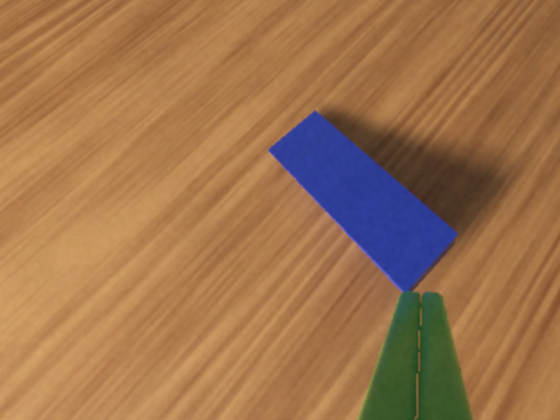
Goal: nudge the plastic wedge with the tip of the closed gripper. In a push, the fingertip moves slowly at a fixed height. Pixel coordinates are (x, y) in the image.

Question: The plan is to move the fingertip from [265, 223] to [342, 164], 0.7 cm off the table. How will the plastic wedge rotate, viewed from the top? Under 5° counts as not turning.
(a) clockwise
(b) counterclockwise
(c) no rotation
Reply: a
